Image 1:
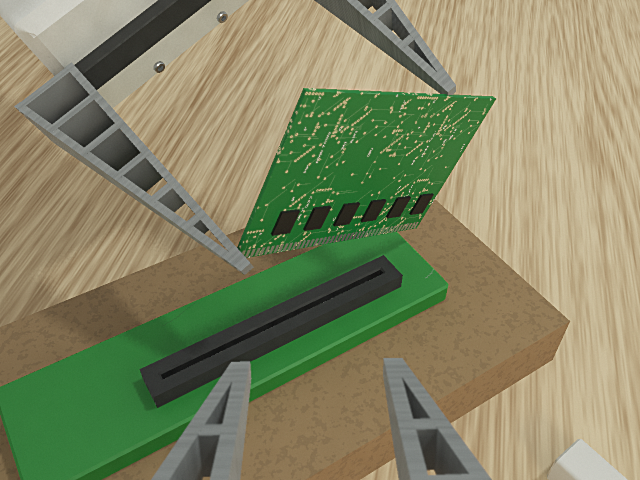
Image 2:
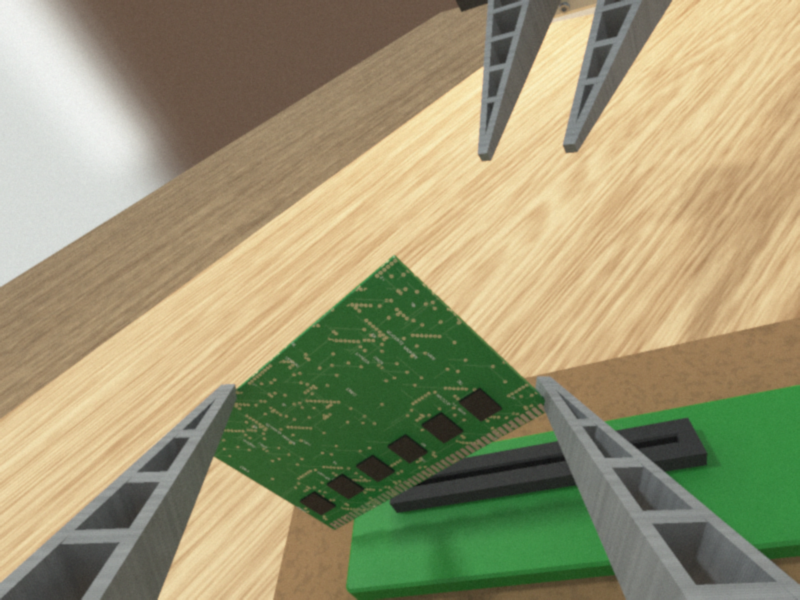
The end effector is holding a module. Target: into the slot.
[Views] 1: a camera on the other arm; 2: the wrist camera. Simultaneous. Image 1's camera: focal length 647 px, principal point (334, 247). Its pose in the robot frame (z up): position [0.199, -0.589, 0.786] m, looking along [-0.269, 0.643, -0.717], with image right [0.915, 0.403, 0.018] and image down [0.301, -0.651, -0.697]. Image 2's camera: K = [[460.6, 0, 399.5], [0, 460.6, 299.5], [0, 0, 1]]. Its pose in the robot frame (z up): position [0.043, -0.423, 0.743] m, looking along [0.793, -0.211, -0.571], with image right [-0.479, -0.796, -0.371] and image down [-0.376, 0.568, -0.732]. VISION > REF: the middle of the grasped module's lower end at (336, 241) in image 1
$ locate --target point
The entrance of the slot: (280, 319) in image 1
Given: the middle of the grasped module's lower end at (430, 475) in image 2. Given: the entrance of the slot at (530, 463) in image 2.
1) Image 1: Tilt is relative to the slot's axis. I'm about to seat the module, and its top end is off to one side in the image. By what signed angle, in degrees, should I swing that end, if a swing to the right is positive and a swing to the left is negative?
-22°

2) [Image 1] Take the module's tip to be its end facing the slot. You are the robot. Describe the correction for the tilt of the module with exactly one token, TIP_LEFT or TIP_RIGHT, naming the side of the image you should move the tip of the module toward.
TIP_RIGHT

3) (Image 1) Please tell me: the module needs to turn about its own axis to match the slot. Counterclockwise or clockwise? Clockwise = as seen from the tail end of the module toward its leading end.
Clockwise

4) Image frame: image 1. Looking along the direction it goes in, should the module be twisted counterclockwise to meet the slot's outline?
No.

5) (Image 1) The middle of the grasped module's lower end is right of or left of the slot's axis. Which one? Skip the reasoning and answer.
Right

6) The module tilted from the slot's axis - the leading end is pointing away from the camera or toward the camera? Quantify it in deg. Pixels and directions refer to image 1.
Toward, 7°

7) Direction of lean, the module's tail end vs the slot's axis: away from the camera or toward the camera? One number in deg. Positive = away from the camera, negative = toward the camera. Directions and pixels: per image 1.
7

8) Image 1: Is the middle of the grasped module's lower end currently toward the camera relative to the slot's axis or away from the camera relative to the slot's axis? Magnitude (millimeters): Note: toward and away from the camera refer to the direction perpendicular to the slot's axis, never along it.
Away, 23 mm

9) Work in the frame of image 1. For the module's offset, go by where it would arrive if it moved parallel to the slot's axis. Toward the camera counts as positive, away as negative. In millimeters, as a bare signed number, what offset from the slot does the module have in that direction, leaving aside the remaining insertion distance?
-23

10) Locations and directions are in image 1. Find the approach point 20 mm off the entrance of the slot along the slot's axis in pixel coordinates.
(277, 283)

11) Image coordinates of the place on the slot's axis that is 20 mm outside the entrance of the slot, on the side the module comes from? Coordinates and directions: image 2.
(517, 429)

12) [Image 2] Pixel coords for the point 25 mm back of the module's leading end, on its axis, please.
(375, 434)

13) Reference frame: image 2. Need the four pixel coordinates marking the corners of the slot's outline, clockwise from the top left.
(408, 481), (670, 435), (673, 441), (408, 486)

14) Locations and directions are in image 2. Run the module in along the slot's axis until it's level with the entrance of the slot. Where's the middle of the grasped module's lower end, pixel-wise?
(447, 501)

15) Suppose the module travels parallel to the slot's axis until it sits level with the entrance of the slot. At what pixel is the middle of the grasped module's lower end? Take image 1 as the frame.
(335, 272)
